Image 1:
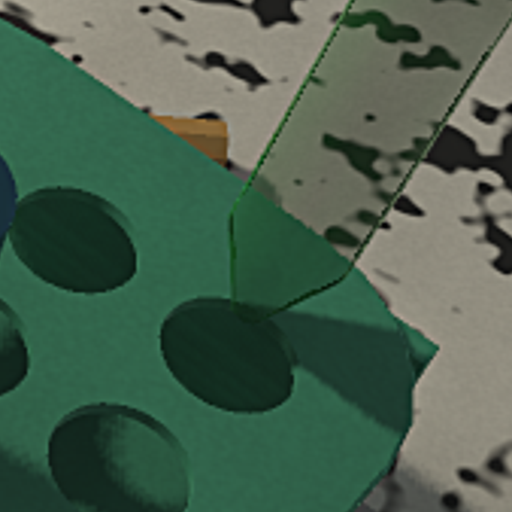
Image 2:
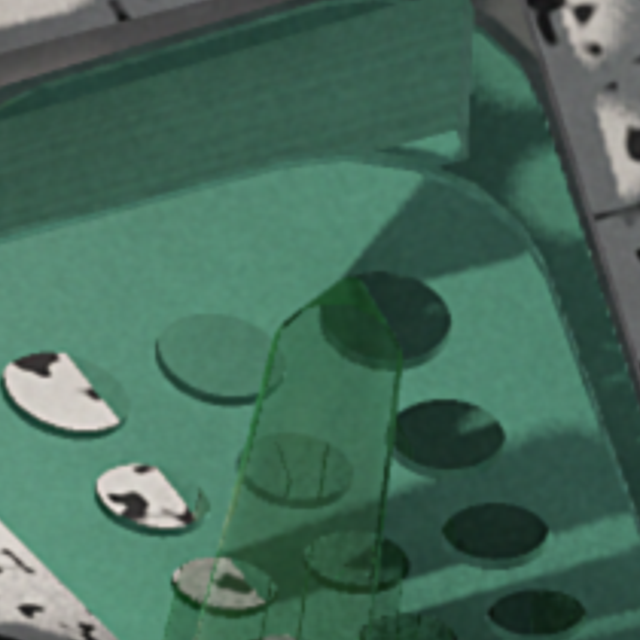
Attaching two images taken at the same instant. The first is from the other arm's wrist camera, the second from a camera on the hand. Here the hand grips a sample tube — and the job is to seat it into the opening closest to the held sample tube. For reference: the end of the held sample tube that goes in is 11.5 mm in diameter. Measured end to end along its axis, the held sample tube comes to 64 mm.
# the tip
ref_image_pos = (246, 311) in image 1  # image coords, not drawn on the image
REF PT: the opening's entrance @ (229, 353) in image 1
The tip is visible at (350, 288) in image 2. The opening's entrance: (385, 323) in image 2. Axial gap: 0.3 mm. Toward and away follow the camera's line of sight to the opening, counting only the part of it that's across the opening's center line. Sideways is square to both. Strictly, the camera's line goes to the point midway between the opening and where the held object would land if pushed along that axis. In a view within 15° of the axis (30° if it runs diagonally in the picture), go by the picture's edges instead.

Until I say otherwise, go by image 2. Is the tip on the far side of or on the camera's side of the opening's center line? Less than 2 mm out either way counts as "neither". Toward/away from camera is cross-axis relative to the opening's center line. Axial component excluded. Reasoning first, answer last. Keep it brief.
Image 2: tip at (350, 288), opening at (385, 323)
Image 1: tip at (246, 311), opening at (229, 353)
Let g be the gap along the axis, d the offset away from image 2's camera, and s the offset to the right in image 2
s ≈ -3.7 mm
In image 2 it looks -2.8 mm out along the axis: 0.67 g + 0.74 d + 0.02 s = -2.8
In image 1 it looks 4.2 mm out along the axis: 0.66 g - 0.58 d - 0.47 s = 4.2
Solving: g = 0.3 mm, d = -3.9 mm
=> camera's side
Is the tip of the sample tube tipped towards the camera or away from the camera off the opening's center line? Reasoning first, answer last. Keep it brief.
If it were straight, the sample tube would be seen about 41° from end-on
It's seen about 36° from end-on
Its back end leans 41 - 36 = 5° towards the camera, so its tip points away from the camera
=> away
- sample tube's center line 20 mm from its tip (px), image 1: (334, 166)
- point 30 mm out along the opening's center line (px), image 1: (346, 137)
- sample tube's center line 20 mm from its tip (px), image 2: (323, 433)
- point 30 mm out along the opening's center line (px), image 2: (356, 577)
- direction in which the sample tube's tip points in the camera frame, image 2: [0.00, -0.65, 0.76]
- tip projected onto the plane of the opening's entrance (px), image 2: (350, 287)
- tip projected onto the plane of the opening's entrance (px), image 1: (246, 313)
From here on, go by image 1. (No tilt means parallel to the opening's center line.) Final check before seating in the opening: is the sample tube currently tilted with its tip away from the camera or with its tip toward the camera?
It is tilted with its tip 4° toward the camera.
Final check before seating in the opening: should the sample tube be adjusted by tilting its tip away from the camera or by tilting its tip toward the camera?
It should be adjusted by tilting its tip 4° away from the camera.
